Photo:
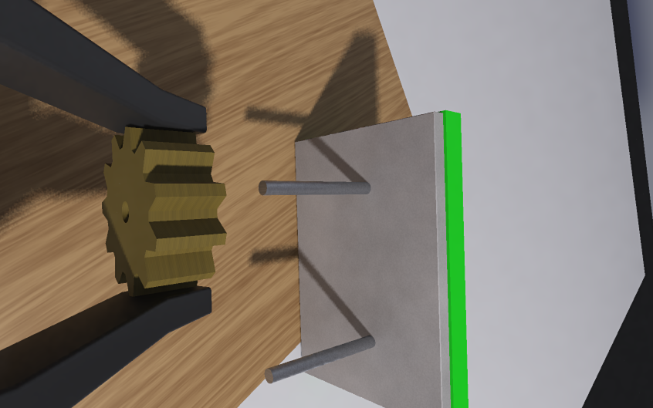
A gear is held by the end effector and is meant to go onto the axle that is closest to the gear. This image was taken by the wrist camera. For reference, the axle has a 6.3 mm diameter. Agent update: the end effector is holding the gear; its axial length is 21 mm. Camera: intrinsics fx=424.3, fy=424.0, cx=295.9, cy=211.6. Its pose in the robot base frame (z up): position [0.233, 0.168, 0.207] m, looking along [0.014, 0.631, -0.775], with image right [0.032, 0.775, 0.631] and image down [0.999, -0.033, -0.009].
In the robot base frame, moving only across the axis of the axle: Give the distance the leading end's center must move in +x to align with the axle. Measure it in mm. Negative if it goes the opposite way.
-8.2
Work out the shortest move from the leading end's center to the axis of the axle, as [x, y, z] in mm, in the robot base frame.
[-8.2, 0.0, -10.9]
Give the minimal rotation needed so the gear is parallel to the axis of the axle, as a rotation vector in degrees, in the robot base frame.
[0, 0, 0]
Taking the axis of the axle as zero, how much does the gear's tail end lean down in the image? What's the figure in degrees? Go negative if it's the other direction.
0
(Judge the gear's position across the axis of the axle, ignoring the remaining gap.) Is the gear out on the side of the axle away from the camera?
No
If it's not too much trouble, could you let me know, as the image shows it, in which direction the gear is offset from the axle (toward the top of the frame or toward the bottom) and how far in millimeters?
Toward the bottom of the frame, 7.8 mm
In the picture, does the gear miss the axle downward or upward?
It misses downward in the picture.
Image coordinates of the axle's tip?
[262, 187]
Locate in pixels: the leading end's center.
[189, 209]
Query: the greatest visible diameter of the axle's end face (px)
15 px
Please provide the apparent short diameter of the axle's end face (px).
8 px
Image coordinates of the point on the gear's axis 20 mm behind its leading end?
[129, 211]
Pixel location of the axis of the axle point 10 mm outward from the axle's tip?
[242, 187]
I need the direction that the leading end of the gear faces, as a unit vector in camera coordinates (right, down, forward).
[0.78, -0.04, 0.63]
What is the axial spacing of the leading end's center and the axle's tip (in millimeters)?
38.7 mm
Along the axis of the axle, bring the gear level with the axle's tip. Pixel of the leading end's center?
[278, 206]
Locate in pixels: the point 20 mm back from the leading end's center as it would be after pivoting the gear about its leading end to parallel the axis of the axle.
[129, 211]
